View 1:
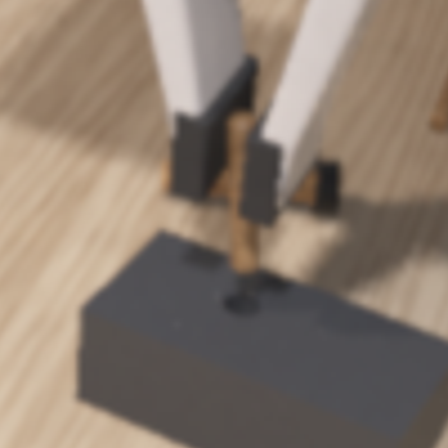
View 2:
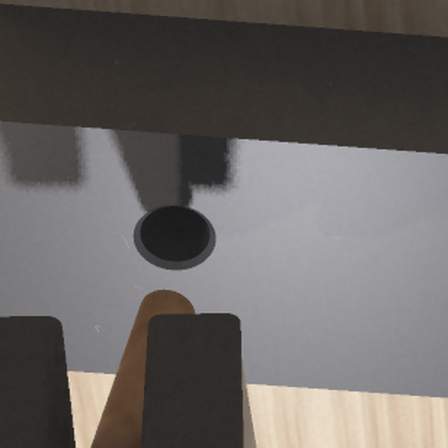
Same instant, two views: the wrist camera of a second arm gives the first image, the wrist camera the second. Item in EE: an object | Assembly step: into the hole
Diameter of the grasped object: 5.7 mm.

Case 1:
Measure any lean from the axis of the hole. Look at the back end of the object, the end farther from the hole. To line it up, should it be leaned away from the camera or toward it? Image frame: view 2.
Away
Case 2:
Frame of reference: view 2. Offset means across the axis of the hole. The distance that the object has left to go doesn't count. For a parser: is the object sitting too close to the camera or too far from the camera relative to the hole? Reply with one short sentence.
It is too far from the camera.
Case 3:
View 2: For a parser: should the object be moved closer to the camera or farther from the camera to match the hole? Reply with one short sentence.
It should be moved closer to the camera.
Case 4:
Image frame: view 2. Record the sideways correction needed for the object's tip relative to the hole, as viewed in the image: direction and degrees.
Left, 8°
